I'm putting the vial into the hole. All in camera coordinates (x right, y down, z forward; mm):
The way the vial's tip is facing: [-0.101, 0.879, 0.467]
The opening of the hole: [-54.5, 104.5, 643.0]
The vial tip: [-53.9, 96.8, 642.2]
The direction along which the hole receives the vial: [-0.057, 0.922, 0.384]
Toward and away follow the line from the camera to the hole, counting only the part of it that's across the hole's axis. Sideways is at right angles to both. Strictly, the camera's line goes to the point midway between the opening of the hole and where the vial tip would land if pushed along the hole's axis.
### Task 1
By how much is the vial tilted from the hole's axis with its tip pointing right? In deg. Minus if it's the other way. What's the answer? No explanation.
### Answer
-2
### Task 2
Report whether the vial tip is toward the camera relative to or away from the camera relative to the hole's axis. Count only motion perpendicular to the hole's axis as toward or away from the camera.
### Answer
away
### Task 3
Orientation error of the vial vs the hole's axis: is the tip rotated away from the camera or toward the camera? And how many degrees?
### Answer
away, 5°
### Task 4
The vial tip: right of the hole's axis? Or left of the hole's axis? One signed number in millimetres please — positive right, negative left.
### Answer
0
